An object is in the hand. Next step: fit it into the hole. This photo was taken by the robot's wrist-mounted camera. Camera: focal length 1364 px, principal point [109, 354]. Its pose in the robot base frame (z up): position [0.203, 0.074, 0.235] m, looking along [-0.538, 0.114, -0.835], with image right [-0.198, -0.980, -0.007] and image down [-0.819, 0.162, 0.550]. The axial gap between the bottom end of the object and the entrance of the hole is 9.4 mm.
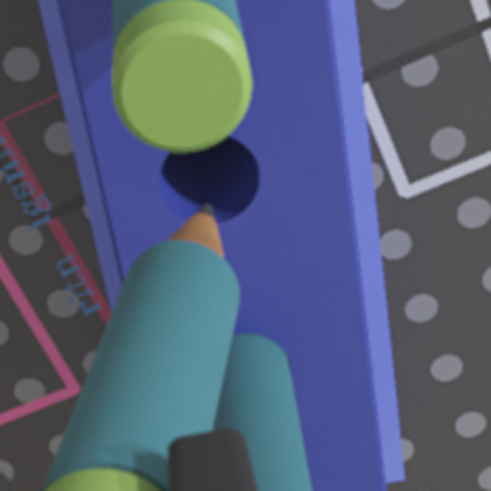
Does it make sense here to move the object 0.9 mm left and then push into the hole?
No. That move goes the wrong way. Tilt the object's rear end 9° right and 6° farther from the camera, pivoting on its leading end. Move the object 0.9 mm right. Then push it straight in.
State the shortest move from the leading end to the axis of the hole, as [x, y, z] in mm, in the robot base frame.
[-0.1, -0.9, 0.0]
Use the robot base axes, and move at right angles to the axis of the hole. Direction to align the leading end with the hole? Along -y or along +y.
-y
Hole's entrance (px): [209, 179]
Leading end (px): [207, 209]
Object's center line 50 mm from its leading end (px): [156, 378]
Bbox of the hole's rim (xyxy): [159, 133, 260, 224]
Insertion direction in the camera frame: [0.01, -0.55, 0.83]
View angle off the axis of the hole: 26°
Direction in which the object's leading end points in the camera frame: [0.18, -0.47, 0.86]
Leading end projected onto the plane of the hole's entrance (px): [203, 180]
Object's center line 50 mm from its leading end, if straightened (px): [230, 411]
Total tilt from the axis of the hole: 11°
